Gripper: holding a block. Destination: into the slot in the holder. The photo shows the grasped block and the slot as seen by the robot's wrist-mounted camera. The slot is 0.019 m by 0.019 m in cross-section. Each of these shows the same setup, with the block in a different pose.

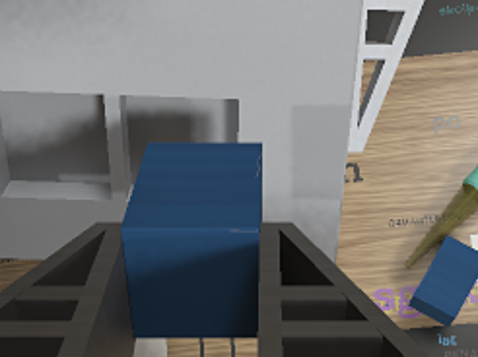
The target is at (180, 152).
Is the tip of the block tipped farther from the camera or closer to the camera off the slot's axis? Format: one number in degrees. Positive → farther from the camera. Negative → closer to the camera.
0
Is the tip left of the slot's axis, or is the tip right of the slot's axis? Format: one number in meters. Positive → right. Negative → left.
0.0052
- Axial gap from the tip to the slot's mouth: 0.0145 m

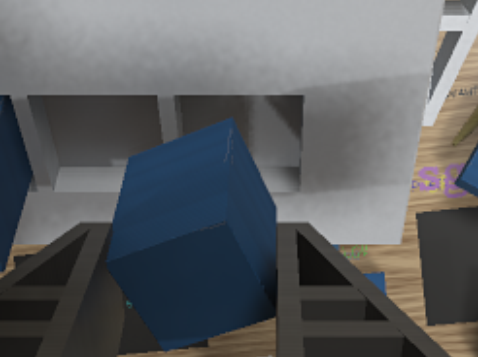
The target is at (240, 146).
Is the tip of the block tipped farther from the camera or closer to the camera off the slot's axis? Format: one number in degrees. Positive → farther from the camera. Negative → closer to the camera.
10
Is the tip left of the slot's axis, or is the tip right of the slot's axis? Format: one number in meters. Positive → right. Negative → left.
-0.0051
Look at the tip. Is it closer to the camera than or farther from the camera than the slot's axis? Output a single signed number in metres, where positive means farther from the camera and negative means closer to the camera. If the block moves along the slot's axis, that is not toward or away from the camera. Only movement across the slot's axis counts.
0.0008
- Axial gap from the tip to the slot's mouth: 0.0079 m

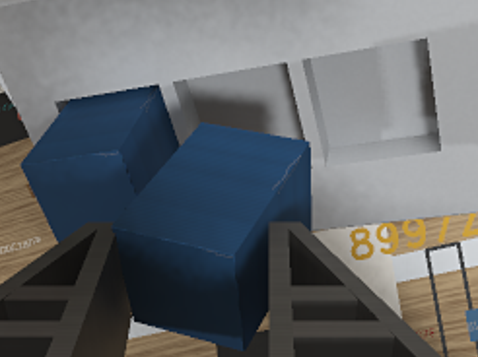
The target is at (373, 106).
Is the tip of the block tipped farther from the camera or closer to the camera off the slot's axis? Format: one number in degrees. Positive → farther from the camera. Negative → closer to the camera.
-6
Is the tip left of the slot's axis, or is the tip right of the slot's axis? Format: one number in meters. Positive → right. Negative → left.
-0.0145
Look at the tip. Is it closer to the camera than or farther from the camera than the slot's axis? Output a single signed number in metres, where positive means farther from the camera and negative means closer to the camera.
0.0066
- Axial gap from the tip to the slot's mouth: 0.0176 m

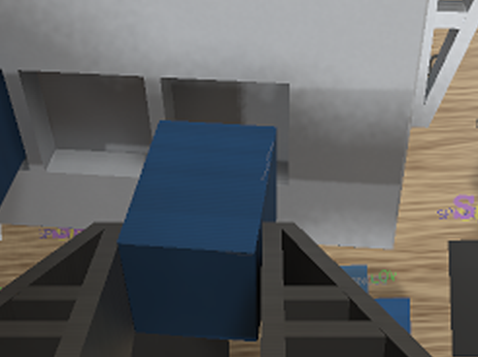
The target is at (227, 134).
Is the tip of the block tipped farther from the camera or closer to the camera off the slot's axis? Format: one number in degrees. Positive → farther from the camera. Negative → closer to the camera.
0
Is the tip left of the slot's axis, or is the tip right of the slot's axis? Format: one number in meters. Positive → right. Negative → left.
0.0003
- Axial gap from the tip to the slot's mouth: 0.0087 m
